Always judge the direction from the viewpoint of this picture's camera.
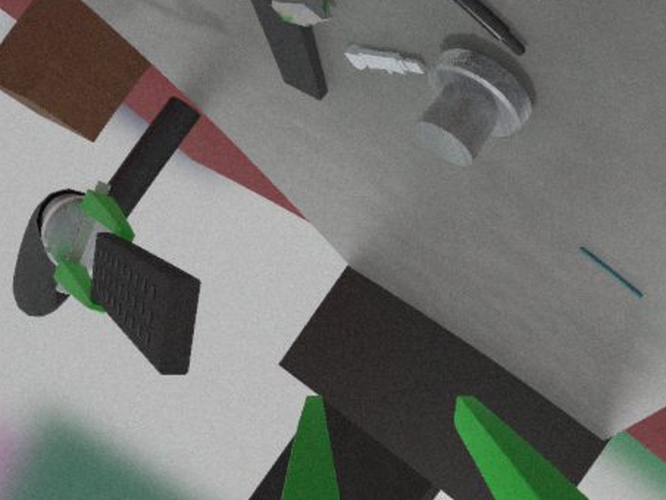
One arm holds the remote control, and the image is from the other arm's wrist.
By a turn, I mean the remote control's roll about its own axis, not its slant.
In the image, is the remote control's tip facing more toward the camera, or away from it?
Toward
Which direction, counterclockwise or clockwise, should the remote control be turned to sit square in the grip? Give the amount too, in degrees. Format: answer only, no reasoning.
Clockwise, 15°
